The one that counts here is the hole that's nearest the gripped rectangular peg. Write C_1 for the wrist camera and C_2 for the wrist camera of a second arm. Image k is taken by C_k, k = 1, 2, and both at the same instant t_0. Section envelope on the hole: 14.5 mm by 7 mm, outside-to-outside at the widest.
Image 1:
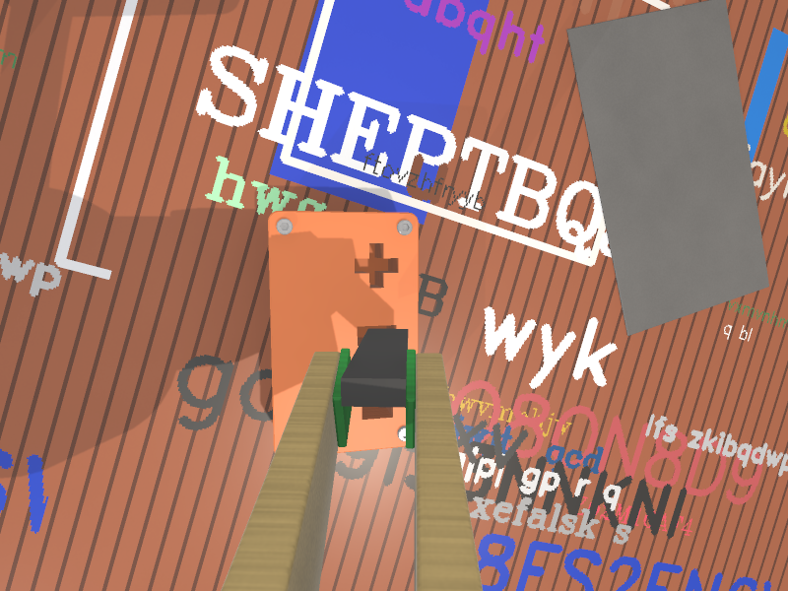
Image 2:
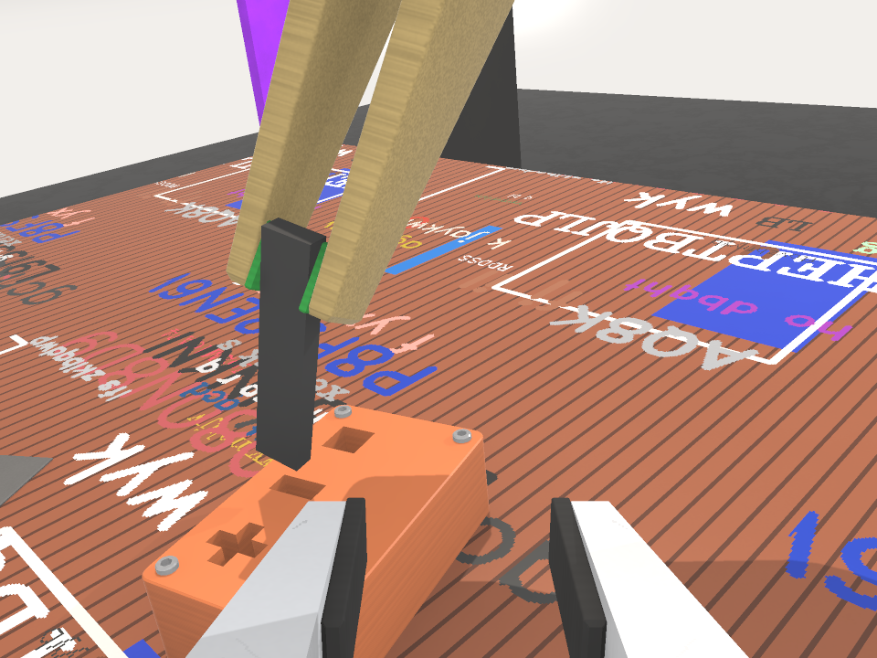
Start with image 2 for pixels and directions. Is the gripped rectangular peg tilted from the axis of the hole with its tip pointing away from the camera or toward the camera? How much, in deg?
11 deg away

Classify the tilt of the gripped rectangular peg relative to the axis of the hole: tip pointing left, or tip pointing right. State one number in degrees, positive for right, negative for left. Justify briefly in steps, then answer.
Tip at (283, 454)
50 mm back along its center line: (290, 295)
If it were straight, that would be at (247, 283)
The difference has a component of 39.5 px right
At about 4.22 px/mm, that's 39.5 / 4.22 = 9.4 mm
Its rear end leans asin(9.4 / 50) = 11° that way, so its tip points left
Answer: -11
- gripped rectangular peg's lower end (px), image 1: (388, 337)
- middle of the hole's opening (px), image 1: (377, 335)
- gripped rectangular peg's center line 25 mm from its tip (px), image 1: (384, 352)
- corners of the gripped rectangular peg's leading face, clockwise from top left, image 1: (368, 328), (408, 328), (407, 346), (368, 345)
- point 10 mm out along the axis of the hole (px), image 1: (382, 340)
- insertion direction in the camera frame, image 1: [-0.23, -0.09, 0.97]
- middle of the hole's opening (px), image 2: (297, 486)
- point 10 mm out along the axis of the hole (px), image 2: (291, 456)
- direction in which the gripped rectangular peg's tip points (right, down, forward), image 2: [-0.14, 0.84, 0.53]
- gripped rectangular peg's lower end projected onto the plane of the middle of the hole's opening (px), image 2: (290, 487)
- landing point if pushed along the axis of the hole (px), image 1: (381, 332)
